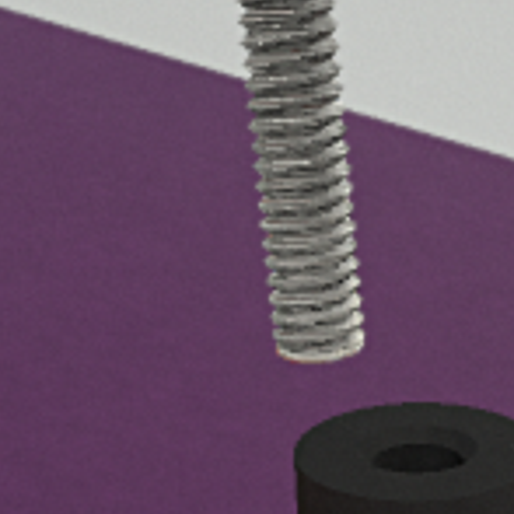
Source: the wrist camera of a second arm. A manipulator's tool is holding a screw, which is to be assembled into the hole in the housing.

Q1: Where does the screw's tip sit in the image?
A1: (320, 348)
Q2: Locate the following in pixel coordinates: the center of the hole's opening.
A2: (417, 448)
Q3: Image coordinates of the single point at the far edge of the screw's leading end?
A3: (321, 333)
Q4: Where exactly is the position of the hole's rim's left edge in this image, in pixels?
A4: (371, 449)
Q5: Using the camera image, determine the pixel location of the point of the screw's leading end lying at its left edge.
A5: (276, 351)
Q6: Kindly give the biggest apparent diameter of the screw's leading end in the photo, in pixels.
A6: 88 px
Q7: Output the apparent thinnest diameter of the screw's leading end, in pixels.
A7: 30 px
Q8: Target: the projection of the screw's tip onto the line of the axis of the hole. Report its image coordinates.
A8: (415, 347)
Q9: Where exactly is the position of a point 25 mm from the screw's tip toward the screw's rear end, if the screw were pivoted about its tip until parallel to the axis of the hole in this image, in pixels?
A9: (306, 46)
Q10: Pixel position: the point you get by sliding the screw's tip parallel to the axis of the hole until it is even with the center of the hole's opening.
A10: (324, 448)
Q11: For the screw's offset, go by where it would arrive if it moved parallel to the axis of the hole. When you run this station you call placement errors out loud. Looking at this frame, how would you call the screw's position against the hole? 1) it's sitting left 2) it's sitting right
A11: 1
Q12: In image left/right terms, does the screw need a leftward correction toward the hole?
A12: No
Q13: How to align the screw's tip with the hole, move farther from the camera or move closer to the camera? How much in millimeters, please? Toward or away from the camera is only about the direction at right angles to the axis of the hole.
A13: Closer, 0.4 mm
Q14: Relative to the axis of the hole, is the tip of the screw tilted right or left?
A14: Right
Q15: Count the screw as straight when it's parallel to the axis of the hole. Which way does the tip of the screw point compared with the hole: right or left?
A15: Right
